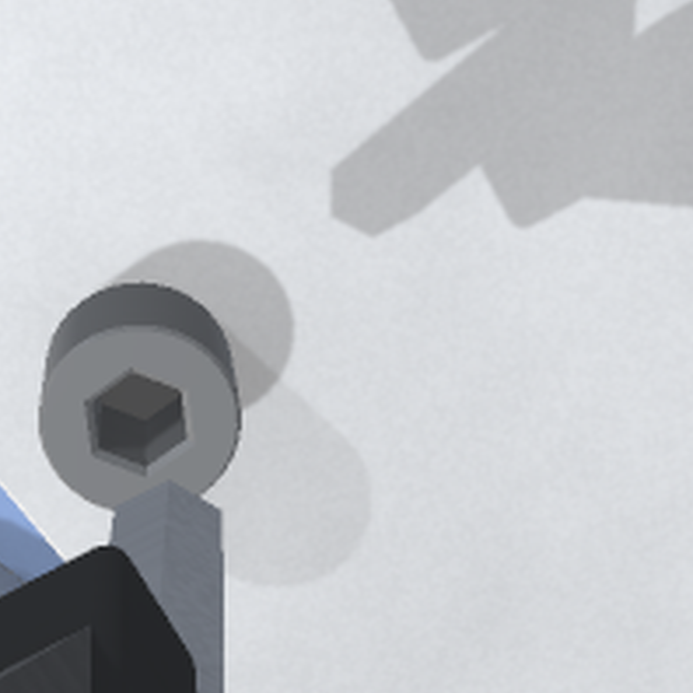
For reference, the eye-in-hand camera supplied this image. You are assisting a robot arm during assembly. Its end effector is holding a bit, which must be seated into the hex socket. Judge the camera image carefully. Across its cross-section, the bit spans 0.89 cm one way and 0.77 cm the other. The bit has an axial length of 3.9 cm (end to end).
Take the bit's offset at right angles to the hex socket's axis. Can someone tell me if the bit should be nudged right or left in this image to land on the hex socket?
It should be nudged left.
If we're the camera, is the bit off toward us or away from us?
toward us
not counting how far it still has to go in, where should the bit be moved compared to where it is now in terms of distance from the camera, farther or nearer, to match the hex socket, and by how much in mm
farther, 3.3 mm
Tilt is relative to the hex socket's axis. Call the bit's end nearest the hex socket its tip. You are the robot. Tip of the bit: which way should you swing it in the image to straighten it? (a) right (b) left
b
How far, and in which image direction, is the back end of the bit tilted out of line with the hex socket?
3° to the left
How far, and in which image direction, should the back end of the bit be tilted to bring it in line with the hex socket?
3° to the right
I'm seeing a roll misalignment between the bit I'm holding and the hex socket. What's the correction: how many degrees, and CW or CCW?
8° CCW
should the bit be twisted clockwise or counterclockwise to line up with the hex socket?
counterclockwise
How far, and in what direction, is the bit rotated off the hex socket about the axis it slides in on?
8 degrees clockwise
